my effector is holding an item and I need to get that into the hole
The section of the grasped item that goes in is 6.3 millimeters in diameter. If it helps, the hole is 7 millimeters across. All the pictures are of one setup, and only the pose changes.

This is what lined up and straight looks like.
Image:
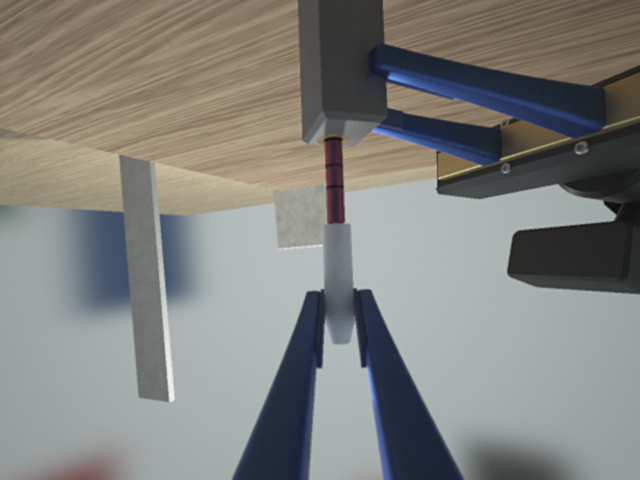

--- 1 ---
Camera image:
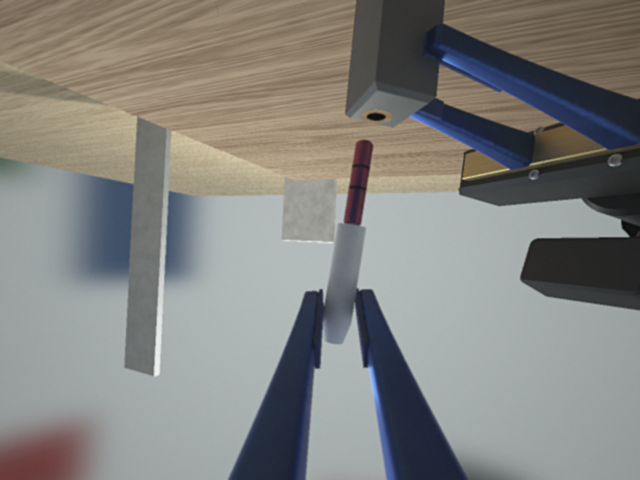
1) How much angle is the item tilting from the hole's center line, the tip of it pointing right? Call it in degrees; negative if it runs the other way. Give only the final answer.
+3.4

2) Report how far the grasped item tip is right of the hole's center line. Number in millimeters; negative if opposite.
-3.0

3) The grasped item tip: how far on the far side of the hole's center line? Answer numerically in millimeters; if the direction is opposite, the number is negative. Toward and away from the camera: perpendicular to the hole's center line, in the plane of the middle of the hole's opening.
-2.5

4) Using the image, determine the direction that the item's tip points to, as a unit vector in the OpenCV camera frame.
[0.16, -0.99, 0.04]

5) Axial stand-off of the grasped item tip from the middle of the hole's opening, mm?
10.2 mm

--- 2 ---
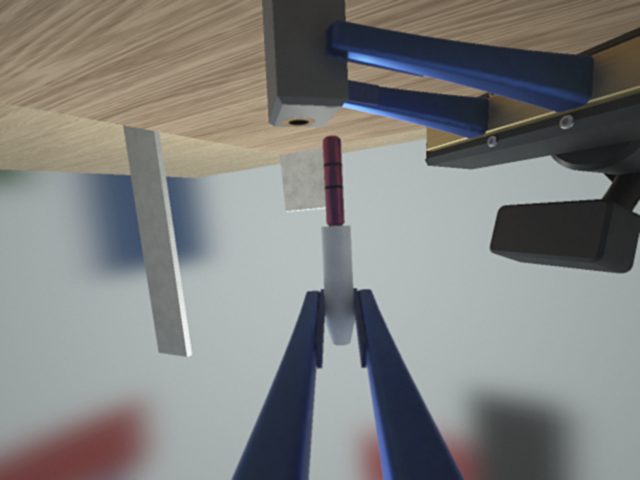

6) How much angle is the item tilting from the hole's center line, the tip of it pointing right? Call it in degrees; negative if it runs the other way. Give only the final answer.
-0.2

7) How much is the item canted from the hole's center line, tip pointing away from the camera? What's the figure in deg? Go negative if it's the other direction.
+1.3

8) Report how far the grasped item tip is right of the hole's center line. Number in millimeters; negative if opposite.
+11.0

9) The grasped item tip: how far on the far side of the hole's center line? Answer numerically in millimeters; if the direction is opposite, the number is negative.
-2.1

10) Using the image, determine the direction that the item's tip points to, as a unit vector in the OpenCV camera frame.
[-0.05, -1.00, -0.05]

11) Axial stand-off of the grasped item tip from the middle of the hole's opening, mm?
6.0 mm

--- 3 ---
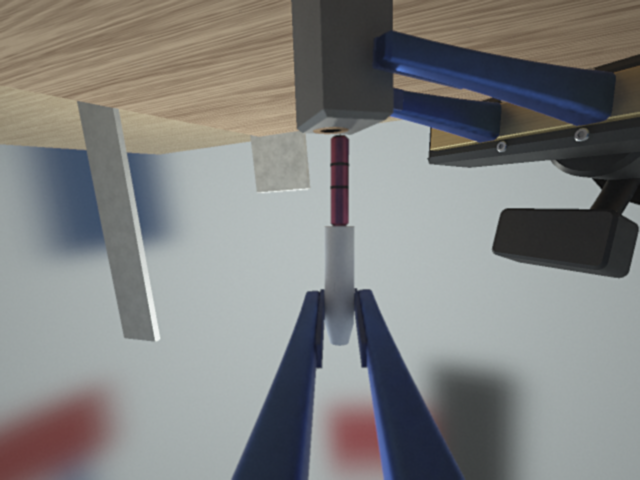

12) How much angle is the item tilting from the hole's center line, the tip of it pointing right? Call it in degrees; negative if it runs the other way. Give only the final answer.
+1.6

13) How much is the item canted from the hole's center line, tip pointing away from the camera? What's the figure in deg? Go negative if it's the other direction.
+3.7

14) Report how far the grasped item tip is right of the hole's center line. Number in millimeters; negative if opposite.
+2.9

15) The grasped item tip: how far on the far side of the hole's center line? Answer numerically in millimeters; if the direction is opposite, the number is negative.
+2.6

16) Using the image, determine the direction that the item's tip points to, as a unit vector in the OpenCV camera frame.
[0.00, -1.00, -0.07]

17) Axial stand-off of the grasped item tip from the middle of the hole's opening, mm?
1.4 mm

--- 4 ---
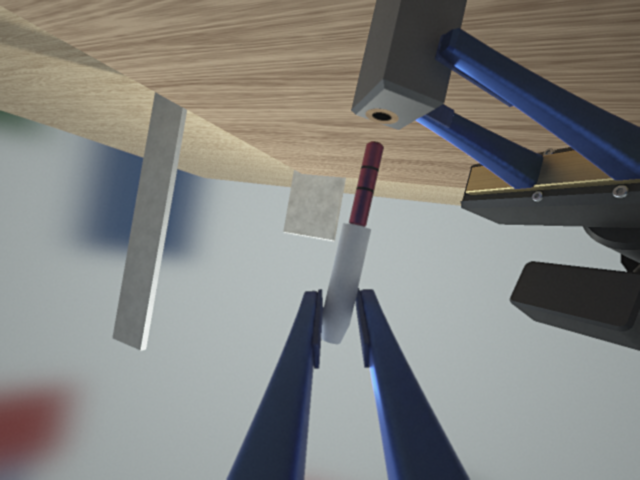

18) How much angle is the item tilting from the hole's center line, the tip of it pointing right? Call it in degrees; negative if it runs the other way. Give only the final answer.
-0.1

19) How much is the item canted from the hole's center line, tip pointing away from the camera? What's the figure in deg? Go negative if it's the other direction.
-0.1

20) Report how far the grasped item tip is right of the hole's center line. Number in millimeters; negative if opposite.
0.0

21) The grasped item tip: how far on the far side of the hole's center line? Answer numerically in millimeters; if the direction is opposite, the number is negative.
0.0

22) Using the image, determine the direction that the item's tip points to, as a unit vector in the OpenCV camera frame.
[0.22, -0.97, 0.03]

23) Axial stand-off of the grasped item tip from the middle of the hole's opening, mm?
9.8 mm

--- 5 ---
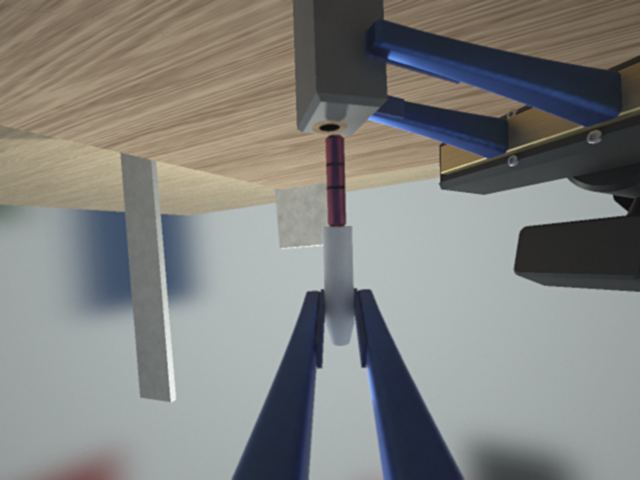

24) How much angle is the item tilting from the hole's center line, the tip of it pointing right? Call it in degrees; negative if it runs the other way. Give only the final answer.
+0.5

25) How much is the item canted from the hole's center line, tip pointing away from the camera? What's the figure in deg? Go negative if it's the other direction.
-8.0

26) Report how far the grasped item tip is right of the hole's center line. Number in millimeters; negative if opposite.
+1.6

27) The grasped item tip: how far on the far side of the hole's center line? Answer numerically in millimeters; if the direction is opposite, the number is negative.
-0.1

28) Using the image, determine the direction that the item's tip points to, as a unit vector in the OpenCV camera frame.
[-0.03, -1.00, -0.09]

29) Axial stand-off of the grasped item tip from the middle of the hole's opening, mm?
2.9 mm

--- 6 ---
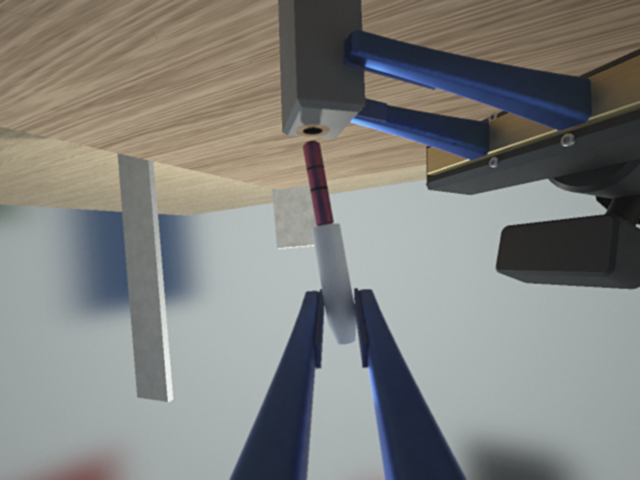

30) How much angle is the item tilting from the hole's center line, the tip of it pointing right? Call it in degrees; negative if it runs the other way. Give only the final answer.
-7.9

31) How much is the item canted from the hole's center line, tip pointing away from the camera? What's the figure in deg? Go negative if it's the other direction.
0.0

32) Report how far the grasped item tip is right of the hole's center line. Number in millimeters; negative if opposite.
-0.8

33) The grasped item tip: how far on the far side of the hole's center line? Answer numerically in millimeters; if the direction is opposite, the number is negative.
+2.2

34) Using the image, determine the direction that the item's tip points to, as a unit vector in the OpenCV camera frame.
[-0.17, -0.98, 0.04]

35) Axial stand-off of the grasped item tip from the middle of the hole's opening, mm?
3.4 mm

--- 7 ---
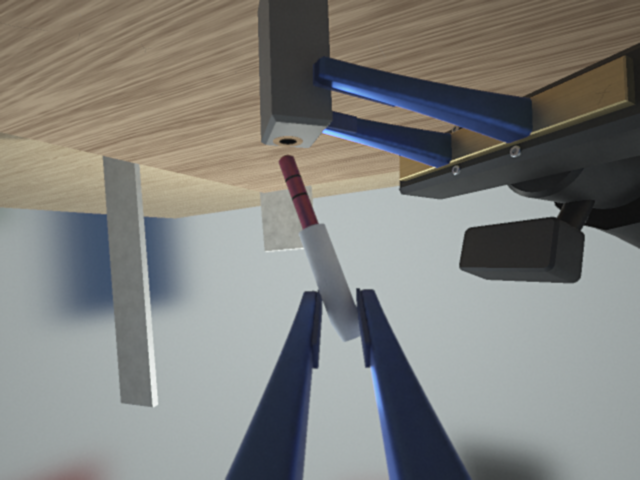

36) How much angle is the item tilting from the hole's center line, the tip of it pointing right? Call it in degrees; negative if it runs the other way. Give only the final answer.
-17.1

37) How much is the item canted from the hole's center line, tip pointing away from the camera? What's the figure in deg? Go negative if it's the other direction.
+11.0

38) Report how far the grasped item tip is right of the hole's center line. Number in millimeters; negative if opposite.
-1.2

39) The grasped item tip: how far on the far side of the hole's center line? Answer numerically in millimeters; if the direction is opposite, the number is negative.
-2.3

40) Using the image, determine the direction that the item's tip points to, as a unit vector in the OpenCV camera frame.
[-0.34, -0.92, 0.21]

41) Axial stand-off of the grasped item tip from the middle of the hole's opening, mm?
7.2 mm
